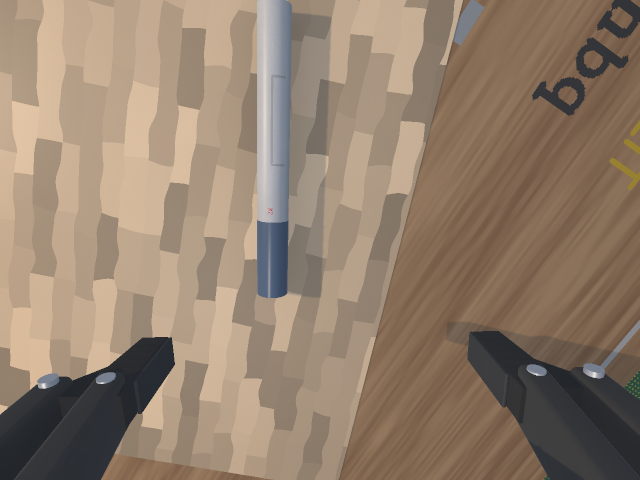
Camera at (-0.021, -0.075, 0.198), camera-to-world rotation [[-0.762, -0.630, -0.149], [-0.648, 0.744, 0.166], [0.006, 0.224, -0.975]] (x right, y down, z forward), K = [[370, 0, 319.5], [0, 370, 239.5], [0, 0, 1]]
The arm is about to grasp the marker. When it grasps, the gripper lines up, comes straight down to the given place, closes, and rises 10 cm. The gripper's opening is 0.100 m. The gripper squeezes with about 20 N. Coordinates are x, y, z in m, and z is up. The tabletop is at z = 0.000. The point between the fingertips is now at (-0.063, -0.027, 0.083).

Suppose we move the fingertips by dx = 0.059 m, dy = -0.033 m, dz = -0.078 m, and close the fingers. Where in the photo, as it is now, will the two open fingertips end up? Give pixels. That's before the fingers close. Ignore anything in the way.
(174, 157) and (371, 153)

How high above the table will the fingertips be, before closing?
0.005 m

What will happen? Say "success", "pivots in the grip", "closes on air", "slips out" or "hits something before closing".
success

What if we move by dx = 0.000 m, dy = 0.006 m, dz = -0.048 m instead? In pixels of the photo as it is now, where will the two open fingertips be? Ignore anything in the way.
(204, 307) and (417, 303)

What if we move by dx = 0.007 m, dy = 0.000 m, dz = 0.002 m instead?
(153, 340) and (454, 335)

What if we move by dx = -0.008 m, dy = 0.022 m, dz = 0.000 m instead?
(155, 408) and (438, 402)

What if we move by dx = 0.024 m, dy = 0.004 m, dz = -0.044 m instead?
(161, 275) and (385, 271)

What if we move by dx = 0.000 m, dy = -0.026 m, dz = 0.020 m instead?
(200, 323) and (563, 316)

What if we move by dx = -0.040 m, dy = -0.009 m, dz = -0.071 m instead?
(294, 314) and (480, 311)

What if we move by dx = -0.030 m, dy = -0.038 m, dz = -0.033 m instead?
(315, 290) and (552, 285)

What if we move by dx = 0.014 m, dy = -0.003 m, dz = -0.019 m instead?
(167, 298) and (427, 294)
